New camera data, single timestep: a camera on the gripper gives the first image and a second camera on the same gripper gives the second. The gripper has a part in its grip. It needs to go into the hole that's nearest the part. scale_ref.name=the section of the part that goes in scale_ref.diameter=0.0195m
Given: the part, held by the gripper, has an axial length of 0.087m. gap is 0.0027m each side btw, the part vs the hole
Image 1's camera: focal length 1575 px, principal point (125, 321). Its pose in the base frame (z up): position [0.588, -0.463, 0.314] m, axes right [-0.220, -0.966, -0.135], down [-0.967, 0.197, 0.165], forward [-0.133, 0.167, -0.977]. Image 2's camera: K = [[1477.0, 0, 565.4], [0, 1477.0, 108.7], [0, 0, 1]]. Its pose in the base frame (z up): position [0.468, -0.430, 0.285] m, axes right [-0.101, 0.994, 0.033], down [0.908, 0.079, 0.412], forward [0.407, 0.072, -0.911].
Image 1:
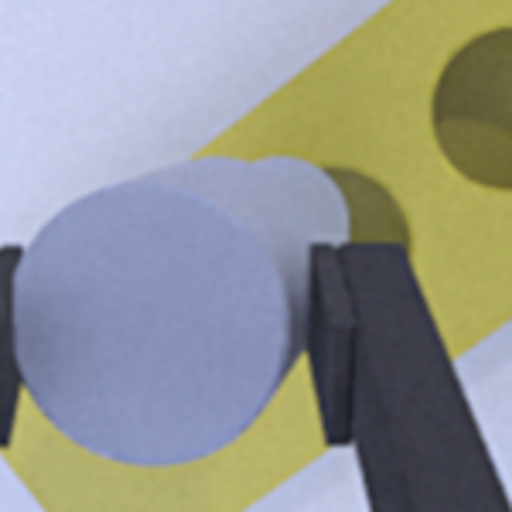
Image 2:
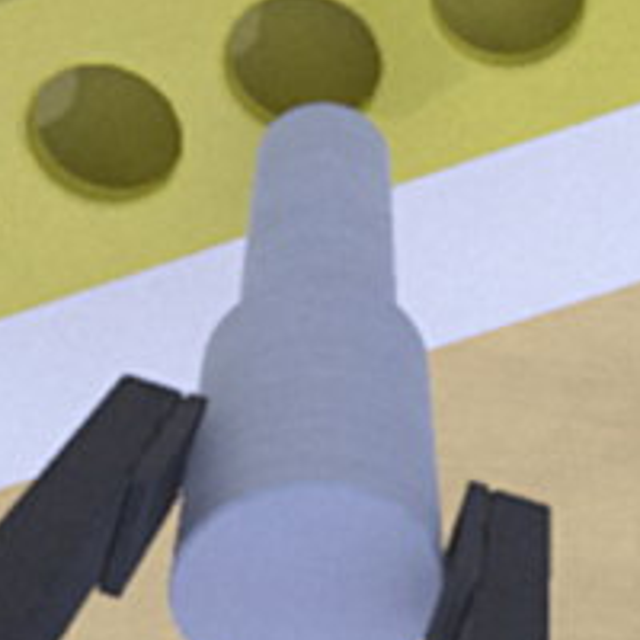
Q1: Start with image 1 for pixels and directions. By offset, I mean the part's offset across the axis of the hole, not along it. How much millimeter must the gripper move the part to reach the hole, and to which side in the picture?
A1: 7.1 mm to the right

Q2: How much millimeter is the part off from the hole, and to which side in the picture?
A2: 7.1 mm to the left

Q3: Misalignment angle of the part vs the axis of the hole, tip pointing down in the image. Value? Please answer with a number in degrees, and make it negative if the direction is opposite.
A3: 0

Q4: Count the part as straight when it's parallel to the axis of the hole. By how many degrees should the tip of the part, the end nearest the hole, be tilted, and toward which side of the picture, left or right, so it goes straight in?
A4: 6° to the left

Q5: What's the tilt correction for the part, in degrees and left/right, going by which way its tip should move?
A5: 6° left

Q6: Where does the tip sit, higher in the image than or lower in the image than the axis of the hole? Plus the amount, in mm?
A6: higher, 5.4 mm

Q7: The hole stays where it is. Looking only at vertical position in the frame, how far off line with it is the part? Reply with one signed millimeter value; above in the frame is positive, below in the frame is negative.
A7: +5.4 mm
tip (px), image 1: (280, 225)
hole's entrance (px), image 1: (330, 248)
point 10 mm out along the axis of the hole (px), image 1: (330, 256)
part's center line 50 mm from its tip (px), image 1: (217, 272)
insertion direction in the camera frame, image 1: [0.13, -0.16, 0.98]
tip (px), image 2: (323, 163)
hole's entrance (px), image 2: (302, 68)
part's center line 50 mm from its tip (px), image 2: (316, 364)
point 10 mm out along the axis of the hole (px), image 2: (293, 93)
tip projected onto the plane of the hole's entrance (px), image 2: (337, 110)
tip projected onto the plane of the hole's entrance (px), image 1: (285, 212)

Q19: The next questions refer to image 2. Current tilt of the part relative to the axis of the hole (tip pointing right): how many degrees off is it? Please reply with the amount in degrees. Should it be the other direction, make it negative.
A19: -6
